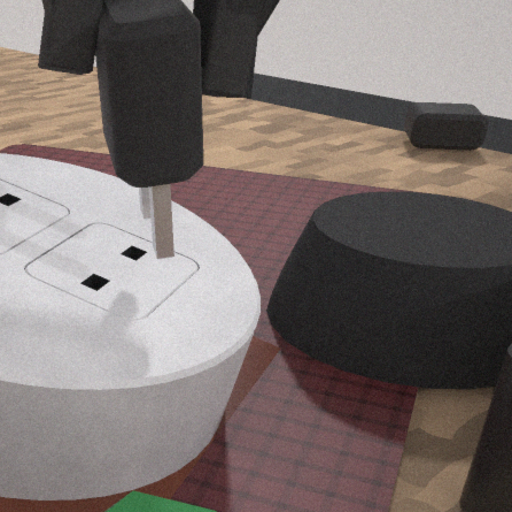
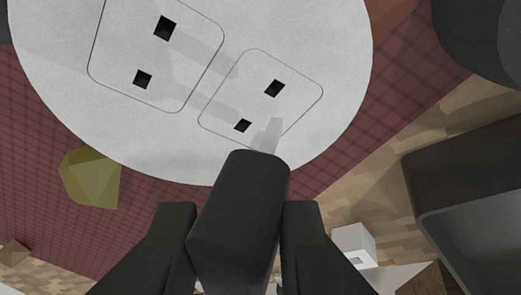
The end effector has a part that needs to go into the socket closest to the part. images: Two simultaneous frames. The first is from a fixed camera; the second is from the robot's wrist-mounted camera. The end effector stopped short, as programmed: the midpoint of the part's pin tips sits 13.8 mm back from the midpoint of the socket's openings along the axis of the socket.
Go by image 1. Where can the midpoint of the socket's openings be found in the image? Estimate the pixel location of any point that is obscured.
[115, 267]

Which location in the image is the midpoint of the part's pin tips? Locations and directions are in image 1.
[156, 232]

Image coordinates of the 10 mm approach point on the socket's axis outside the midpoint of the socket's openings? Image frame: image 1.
[123, 231]

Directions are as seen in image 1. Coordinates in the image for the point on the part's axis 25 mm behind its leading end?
[149, 130]

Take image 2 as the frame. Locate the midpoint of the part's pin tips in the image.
[275, 146]

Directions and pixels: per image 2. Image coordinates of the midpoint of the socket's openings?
[257, 108]

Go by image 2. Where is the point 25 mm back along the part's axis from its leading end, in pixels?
[255, 201]

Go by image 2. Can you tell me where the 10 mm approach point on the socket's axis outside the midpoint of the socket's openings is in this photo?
[257, 126]

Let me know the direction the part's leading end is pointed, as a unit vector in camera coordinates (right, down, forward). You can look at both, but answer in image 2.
[0.29, -0.70, 0.66]

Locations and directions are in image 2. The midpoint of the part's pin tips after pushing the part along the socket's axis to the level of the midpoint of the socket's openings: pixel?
[274, 120]

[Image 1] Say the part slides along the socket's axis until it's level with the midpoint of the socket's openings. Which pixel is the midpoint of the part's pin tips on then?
[143, 282]

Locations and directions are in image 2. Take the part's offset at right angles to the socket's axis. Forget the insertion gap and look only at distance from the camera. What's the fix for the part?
Move it toward the camera.

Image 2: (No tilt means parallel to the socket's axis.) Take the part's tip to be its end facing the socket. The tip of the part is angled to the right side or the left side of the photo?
It is angled to the right side.

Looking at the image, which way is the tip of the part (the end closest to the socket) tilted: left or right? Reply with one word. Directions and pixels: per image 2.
right

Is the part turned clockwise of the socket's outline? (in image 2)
No.

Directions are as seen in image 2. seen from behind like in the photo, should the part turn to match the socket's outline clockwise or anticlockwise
clockwise

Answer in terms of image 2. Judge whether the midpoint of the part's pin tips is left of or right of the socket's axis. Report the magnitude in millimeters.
6.3 mm right

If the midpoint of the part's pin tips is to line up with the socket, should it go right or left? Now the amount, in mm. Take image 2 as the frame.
6.3 mm left

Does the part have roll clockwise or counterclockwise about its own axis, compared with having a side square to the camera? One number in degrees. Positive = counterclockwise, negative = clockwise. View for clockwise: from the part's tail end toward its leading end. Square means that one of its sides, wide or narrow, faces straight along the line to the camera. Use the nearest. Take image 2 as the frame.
12

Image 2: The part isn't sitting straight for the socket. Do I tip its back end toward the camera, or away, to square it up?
Away

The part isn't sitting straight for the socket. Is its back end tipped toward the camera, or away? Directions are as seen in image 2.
Toward

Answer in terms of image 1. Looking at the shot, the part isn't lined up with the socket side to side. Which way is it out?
Right

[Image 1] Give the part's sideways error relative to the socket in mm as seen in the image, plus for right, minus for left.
+7.9 mm
